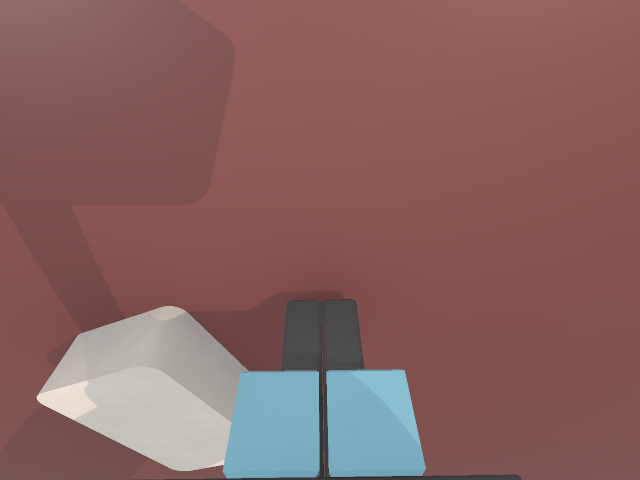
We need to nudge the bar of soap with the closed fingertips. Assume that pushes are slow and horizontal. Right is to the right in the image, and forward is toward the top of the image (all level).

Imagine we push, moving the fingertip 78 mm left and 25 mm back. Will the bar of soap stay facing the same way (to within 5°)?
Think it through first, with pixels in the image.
The push goes from (321, 311) to (136, 350).
In the image, it goes mostly left.
The center of mass is at (178, 399). Projected to the push's height, it's at (182, 385).
The push's line passes above the center of mass.
Pushing left, above the center of mass, turns it counterclockwise.
Answer: No.
